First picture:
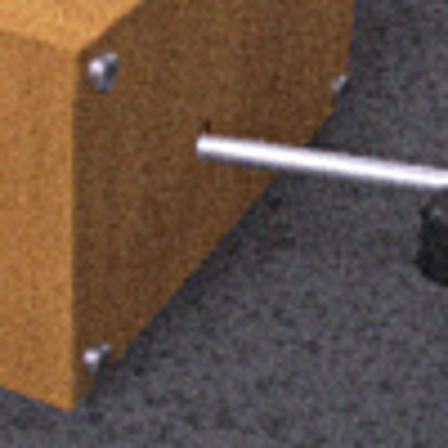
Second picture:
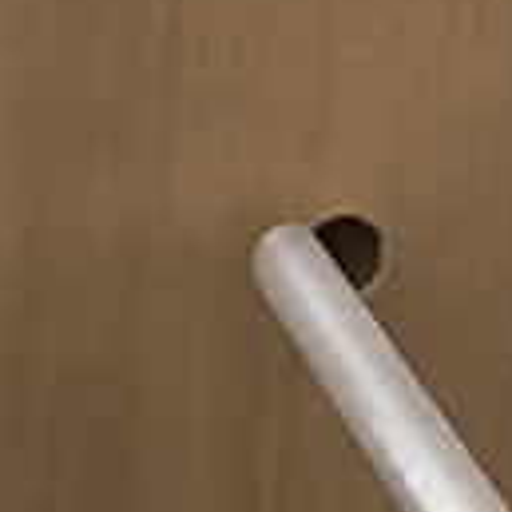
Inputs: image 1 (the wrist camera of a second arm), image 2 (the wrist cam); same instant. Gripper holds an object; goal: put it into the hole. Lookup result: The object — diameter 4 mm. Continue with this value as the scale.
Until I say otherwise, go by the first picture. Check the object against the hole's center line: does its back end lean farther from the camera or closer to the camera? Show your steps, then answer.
If it were straight, the object would be seen about 69° from end-on
It's seen about 84° from end-on
Its back end leans 84 - 69 = 15° farther from the camera, so its tip points closer to the camera
Answer: Farther

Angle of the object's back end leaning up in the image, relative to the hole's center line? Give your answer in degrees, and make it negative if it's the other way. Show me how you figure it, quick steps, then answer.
Tip at x=199, y=146
30 mm back along its center line: x=405, y=178
If it were straight, that would be at x=391, y=210
The difference has a component of 35.5 px up in the image
At about 6.98 px/mm, that's 35.5 / 6.98 = 5.1 mm
Its back end leans asin(5.1 / 30) = 10° that way, so its tip points down in the image
Answer: 10

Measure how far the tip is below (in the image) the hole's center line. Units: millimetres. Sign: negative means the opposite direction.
1.6

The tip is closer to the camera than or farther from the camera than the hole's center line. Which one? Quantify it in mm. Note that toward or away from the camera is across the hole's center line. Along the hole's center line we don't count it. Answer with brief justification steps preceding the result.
The first picture: tip at x=199, y=146, hole at x=205, y=136
The second picture: tip at x=285, y=257, hole at x=343, y=259
Let g be the gap along the axis, d the offset away from the first picture's camera, and s the offset downward in the first picture
s ≈ 1.6 mm
In the first picture it looks -0.4 mm out along the axis: 0.94 g + 0.35 d = -0.4
In the second picture it looks -3.3 mm across the axis (right is positive): 0.73 d - 0.68 s = -3.3
Solving: g = 0.7 mm, d = -3.0 mm
Answer: Closer, 3.0 mm
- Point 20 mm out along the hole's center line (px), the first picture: x=330, y=178
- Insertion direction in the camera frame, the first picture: [-0.93, -0.31, 0.19]
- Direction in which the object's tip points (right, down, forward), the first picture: [-0.99, -0.15, -0.07]
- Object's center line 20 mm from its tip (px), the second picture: x=404, y=435
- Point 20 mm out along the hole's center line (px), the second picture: x=351, y=443
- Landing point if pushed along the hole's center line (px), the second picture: x=285, y=251
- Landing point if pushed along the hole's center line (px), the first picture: x=195, y=144

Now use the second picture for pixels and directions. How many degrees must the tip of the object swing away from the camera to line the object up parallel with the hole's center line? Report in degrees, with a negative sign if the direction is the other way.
2

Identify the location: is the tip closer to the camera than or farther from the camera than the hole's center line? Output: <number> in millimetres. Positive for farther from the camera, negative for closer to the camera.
-0.8

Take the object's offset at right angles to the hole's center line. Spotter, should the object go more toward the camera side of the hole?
No
